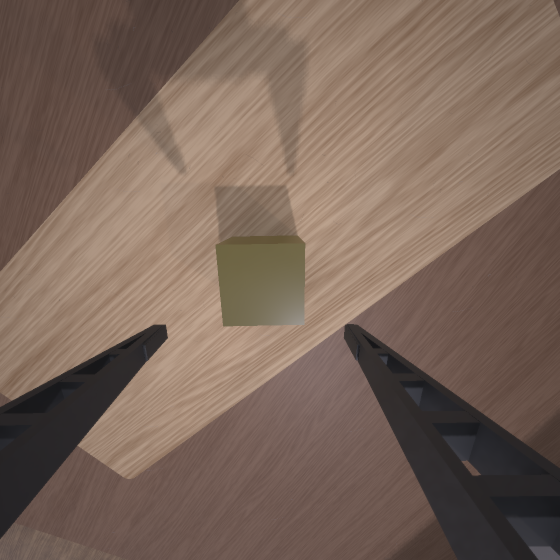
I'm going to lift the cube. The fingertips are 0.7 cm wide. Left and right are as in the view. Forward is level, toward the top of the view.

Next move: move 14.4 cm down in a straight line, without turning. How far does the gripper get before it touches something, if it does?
About 12.5 cm
